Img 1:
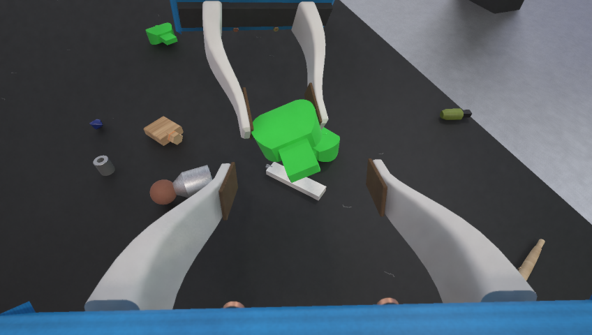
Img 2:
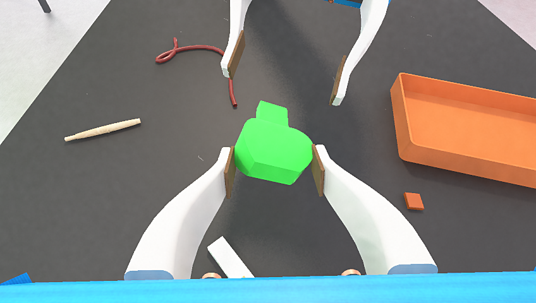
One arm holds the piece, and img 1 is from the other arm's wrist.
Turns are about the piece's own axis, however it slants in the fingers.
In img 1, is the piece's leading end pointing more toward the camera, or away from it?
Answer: Toward
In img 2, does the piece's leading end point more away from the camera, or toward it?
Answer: Away
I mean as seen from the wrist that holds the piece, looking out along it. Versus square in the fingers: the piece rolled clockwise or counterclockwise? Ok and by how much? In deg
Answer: 22.4 deg clockwise
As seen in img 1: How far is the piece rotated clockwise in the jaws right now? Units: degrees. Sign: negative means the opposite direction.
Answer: -22.4
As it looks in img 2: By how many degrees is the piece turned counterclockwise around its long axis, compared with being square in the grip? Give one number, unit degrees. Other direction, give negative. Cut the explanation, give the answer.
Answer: -22.4
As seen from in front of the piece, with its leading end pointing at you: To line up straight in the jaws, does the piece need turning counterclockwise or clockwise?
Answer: Clockwise
